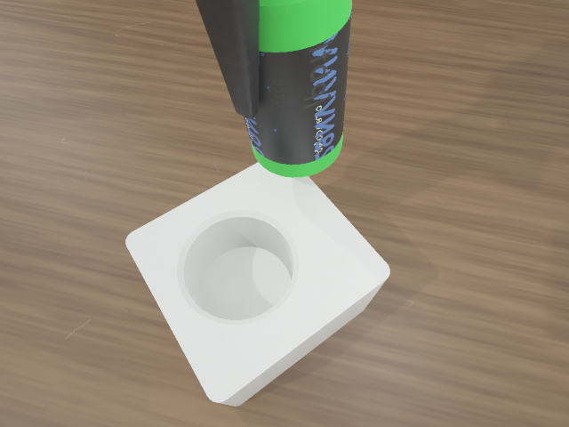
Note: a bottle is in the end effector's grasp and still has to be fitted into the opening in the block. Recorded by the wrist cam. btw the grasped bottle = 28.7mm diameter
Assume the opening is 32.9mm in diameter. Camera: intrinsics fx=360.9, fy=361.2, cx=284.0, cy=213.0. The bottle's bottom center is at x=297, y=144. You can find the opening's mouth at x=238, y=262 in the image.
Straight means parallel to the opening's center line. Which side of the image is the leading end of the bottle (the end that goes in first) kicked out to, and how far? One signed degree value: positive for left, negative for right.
-5°
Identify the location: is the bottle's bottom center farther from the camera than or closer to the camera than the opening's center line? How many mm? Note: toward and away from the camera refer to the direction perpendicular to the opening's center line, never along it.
35.3 mm farther
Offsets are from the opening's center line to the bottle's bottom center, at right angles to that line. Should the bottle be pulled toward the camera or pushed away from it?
pulled
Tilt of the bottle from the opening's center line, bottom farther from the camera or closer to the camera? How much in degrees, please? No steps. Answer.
1° closer
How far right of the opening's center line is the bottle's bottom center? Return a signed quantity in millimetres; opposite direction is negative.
+20.7
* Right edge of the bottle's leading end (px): x=335, y=140
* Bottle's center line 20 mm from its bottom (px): x=292, y=97
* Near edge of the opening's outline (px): x=239, y=318
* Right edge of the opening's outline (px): x=293, y=258
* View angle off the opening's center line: 23°
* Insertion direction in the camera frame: [0.00, 0.49, 0.87]
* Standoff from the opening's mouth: 9.6 mm
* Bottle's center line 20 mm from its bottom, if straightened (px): x=299, y=97
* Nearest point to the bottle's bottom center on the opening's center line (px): x=234, y=249
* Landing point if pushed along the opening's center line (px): x=296, y=163
